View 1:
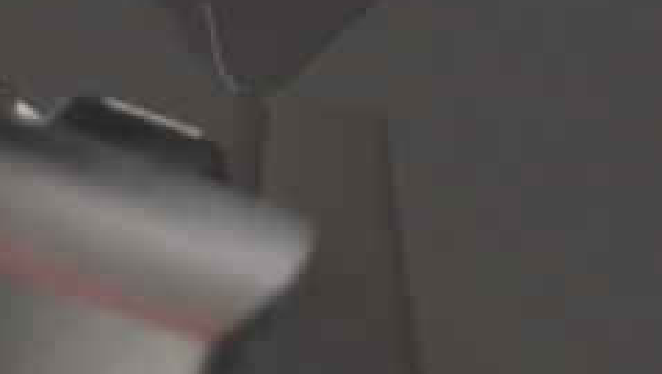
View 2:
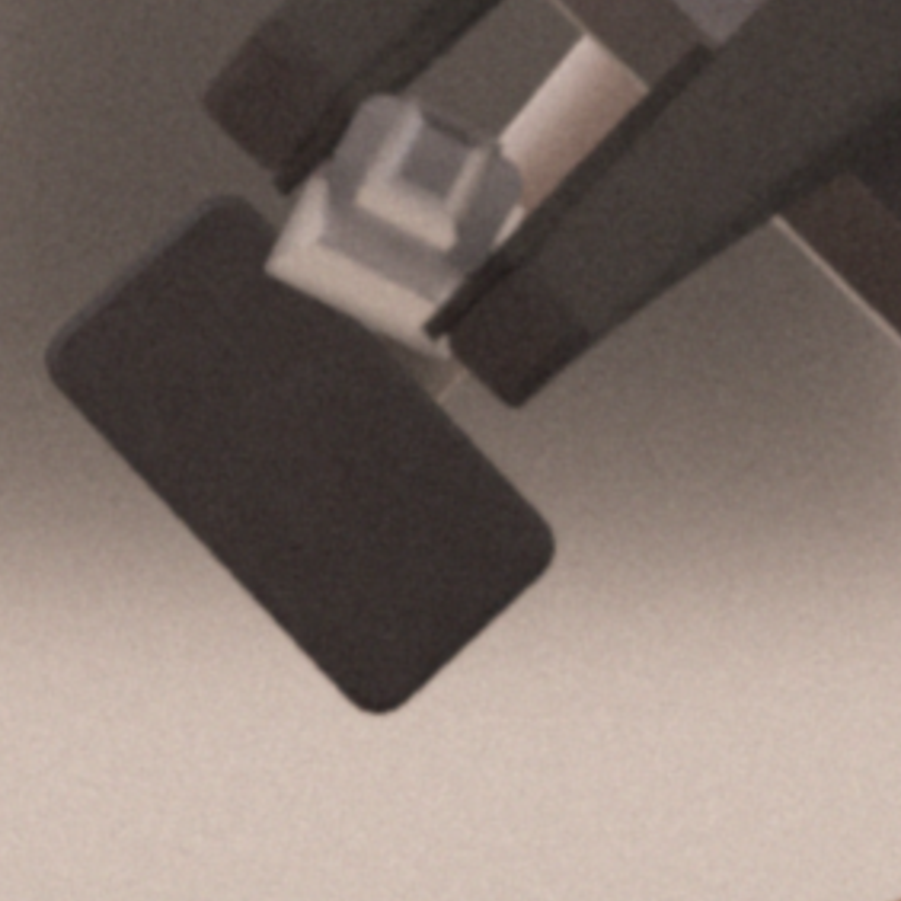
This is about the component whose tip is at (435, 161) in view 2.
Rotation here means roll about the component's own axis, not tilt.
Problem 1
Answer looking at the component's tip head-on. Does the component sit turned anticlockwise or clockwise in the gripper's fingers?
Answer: anticlockwise

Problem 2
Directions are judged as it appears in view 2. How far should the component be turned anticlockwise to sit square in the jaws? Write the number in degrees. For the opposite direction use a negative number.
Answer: -16.8
